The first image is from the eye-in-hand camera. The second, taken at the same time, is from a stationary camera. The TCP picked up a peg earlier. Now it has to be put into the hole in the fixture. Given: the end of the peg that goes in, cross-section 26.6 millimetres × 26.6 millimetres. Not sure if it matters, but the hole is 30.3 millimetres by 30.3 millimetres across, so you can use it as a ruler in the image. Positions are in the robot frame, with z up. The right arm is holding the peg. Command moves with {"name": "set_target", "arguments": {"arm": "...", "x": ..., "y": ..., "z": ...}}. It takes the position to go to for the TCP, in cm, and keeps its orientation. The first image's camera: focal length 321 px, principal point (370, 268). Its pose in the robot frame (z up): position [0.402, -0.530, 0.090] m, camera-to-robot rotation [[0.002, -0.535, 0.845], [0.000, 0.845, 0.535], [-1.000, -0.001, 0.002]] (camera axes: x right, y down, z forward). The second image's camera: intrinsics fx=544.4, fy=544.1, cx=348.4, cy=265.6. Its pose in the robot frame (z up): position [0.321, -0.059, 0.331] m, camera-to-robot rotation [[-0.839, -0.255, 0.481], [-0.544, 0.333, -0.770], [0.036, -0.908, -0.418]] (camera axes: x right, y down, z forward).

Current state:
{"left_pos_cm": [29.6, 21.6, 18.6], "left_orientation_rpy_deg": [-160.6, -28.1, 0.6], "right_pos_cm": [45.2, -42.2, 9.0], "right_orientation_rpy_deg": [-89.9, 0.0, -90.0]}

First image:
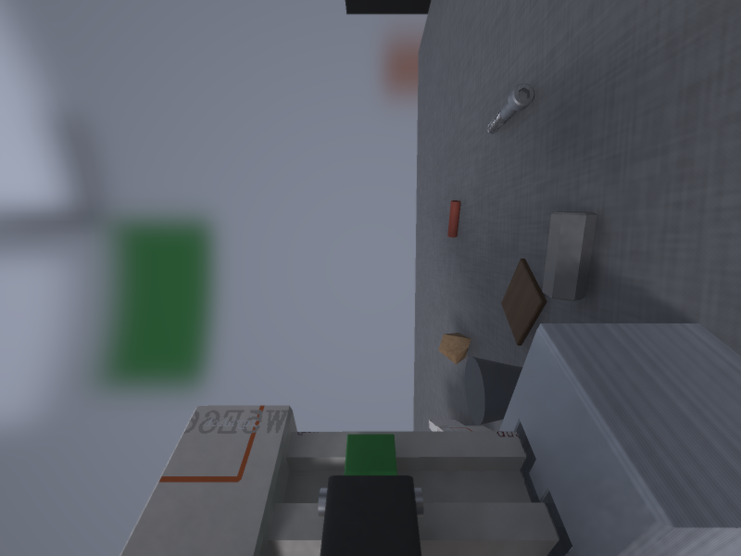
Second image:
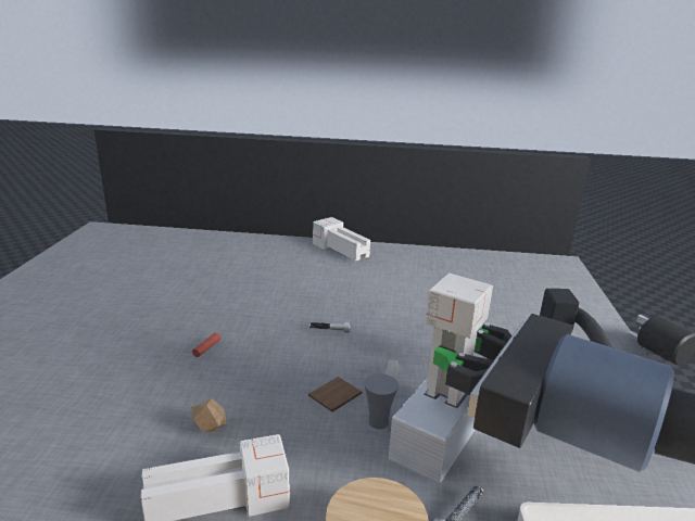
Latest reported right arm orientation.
[-89.9, 0.0, -90.0]

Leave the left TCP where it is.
{"name": "set_target", "arguments": {"arm": "left", "x": 29.6, "y": 21.6, "z": 18.6}}
